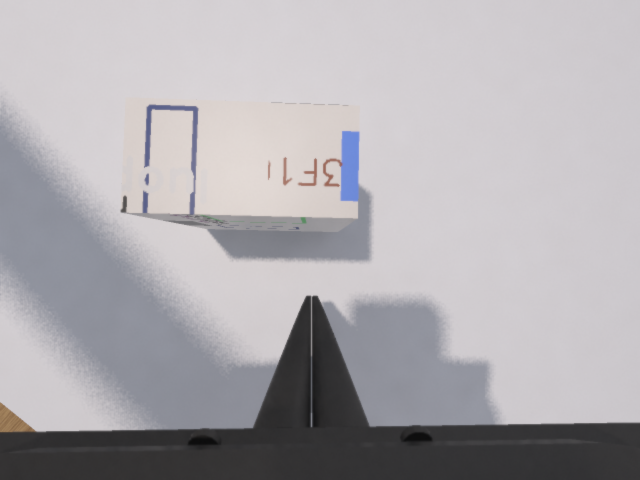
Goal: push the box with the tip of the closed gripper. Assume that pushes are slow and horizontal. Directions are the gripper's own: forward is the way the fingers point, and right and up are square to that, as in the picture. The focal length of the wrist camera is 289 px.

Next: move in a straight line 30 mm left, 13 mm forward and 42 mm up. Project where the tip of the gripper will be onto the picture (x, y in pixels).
[243, 198]

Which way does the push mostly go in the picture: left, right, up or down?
up

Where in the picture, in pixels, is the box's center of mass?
[262, 184]

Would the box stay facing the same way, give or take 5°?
No

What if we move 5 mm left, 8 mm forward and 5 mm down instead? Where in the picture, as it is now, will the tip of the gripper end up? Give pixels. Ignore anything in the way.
[300, 301]

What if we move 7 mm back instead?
[311, 307]

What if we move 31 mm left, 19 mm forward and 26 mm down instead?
[251, 328]
